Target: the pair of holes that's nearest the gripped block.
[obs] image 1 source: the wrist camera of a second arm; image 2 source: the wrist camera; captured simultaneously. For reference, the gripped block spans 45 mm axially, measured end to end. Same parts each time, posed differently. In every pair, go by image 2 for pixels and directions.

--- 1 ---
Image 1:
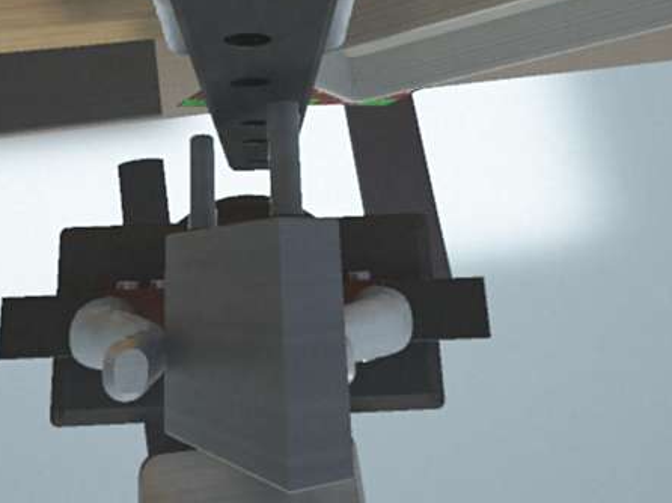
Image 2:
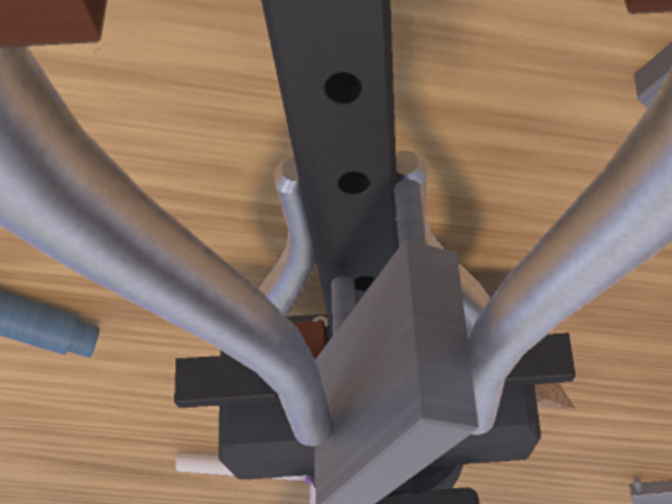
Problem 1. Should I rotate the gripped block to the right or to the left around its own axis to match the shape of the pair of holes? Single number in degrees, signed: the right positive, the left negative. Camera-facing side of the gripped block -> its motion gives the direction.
-28.3

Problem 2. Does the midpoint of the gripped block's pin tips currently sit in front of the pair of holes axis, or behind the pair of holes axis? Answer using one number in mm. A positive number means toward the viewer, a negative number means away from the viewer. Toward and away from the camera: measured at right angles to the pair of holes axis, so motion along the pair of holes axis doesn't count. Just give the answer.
2.1

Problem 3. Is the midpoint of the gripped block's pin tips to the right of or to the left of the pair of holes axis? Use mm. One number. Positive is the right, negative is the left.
2.2

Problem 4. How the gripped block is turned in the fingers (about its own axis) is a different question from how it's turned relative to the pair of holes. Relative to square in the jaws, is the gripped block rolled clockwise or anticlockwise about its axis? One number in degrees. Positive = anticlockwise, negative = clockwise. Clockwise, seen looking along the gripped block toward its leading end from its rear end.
-28.3
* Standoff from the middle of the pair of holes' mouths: 1.6 mm

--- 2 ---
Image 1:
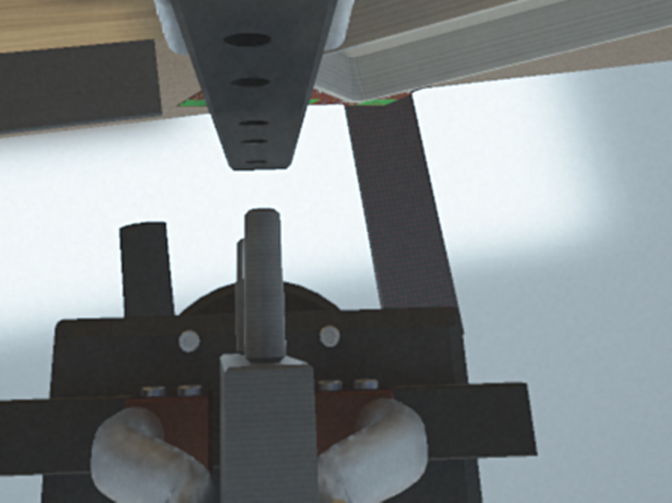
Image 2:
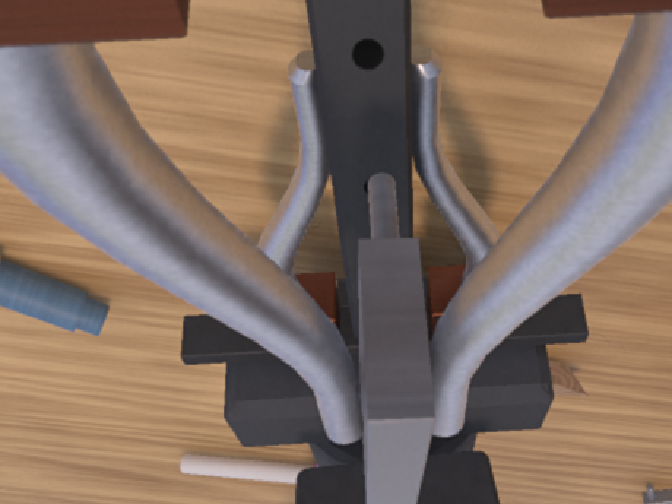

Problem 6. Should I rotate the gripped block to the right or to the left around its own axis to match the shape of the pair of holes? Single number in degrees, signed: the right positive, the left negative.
-4.0

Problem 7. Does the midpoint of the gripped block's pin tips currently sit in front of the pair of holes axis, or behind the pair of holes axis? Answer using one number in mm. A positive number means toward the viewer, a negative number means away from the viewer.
-8.7

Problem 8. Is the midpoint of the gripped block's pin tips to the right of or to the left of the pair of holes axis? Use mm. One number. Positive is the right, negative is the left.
0.1

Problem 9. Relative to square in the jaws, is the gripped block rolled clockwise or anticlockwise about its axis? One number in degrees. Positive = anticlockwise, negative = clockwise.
-4.0
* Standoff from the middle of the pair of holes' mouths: 17.9 mm
